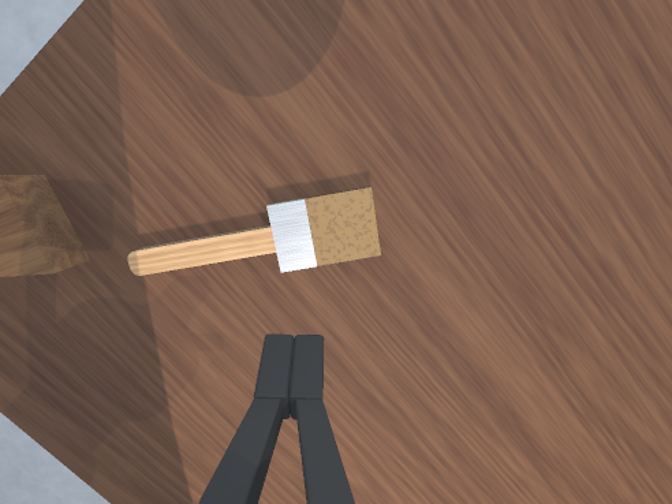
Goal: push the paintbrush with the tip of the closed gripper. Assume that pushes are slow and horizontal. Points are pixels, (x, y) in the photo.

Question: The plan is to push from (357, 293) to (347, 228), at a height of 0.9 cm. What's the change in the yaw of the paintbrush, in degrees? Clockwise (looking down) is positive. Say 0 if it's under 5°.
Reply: -16
